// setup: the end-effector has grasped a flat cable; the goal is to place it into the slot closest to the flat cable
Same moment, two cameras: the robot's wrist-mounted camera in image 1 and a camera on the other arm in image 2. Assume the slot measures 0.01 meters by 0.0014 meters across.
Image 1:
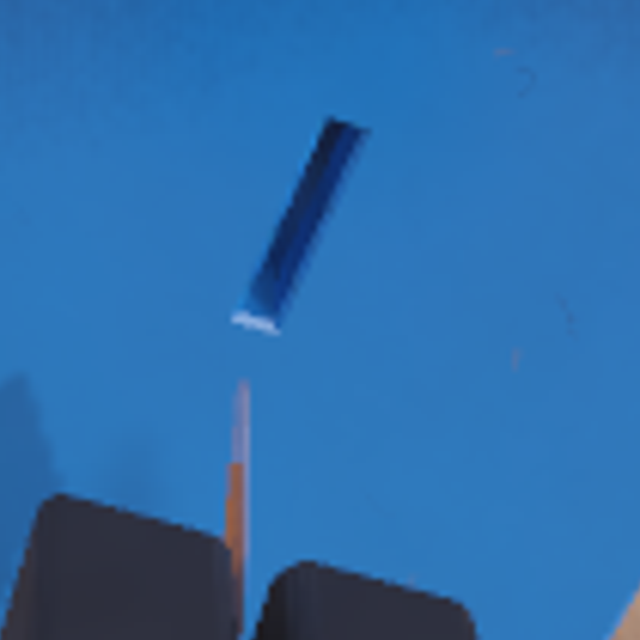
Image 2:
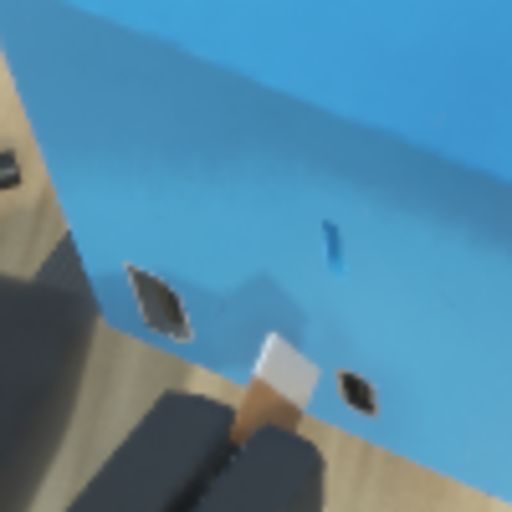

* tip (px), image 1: (243, 459)
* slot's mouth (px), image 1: (299, 227)
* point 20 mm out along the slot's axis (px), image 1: (261, 569)
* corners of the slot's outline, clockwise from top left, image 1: (327, 122), (361, 134), (273, 327), (240, 316)
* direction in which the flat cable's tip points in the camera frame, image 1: [0.08, -0.73, 0.68]
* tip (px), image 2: (296, 351)
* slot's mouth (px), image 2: (331, 249)
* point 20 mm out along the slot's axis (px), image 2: (222, 441)
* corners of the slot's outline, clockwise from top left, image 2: (319, 219), (334, 226), (343, 277), (329, 271)
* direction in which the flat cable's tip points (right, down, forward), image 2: [0.36, -0.89, 0.27]
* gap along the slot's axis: 8 mm
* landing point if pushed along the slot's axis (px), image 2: (339, 276)
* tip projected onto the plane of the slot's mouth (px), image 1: (259, 329)
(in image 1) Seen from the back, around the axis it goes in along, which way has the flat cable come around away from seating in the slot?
Counterclockwise
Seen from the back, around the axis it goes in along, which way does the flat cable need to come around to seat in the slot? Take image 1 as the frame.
Clockwise
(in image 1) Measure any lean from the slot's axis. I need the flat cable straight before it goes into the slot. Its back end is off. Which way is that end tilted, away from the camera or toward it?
Away from the camera.
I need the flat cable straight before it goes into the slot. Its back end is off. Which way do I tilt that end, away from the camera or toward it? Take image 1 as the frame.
Toward the camera.
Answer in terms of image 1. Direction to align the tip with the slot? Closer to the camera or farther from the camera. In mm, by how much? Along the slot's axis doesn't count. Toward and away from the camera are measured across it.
5 mm closer
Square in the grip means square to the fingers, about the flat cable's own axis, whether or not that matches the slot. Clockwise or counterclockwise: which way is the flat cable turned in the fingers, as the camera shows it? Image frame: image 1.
counterclockwise
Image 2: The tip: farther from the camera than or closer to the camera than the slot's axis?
farther
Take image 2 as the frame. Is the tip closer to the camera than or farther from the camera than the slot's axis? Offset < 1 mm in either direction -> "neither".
farther
